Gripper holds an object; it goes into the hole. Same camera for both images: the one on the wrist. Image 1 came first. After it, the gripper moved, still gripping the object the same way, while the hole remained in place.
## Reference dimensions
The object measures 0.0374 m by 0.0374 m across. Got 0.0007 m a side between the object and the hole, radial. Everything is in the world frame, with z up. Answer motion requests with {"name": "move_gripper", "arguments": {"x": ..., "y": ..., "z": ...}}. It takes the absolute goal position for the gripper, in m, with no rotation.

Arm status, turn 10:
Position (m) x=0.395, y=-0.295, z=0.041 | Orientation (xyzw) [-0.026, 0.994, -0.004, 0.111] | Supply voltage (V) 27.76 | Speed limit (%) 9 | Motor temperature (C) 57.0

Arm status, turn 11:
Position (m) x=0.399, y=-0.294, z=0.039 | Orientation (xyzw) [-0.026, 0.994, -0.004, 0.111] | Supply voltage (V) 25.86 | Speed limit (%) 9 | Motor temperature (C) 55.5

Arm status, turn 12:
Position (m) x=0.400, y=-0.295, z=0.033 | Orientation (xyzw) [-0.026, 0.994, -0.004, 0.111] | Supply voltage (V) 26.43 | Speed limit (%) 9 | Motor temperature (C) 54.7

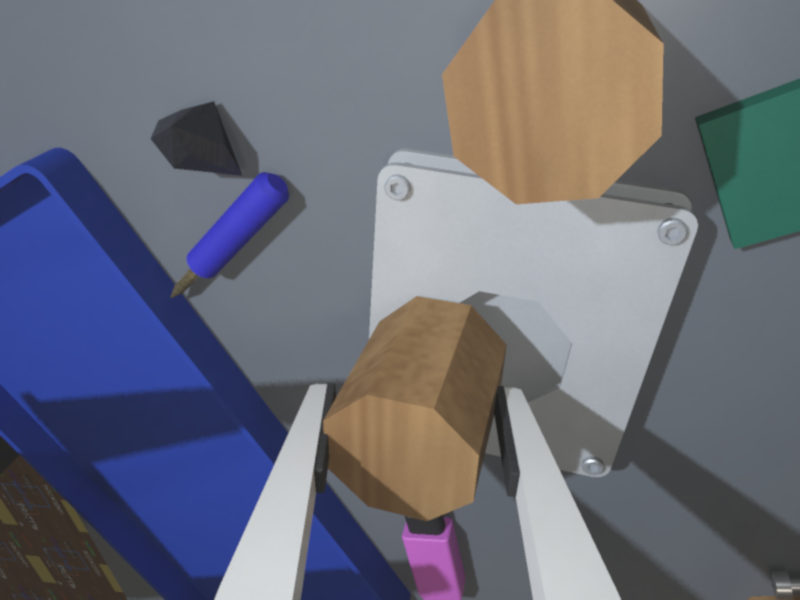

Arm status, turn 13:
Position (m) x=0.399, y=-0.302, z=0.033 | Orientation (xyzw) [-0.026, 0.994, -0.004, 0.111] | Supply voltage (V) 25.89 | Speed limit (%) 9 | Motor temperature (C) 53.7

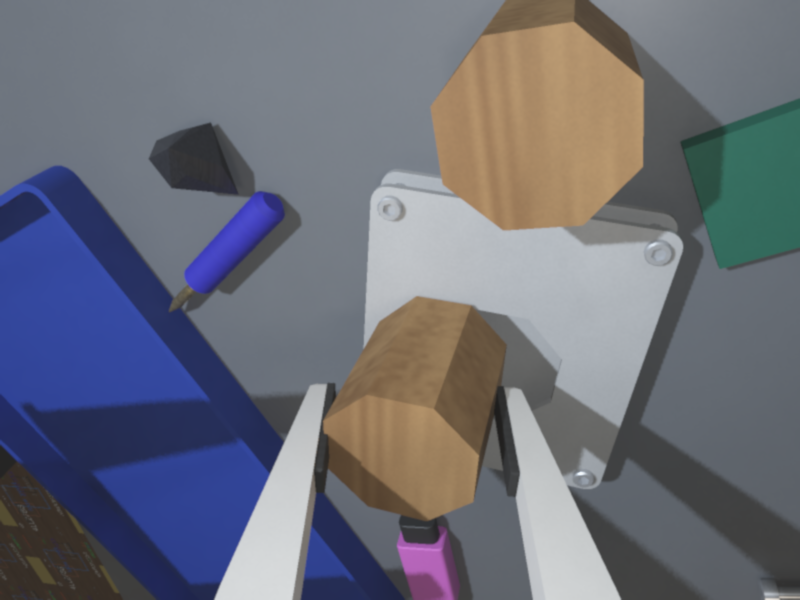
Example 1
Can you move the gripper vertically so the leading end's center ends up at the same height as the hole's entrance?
{"name": "move_gripper", "arguments": {"x": 0.399, "y": -0.302, "z": 0.032}}
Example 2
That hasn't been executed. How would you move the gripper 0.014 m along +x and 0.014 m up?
{"name": "move_gripper", "arguments": {"x": 0.413, "y": -0.302, "z": 0.047}}
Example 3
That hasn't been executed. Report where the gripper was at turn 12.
x=0.400, y=-0.295, z=0.033
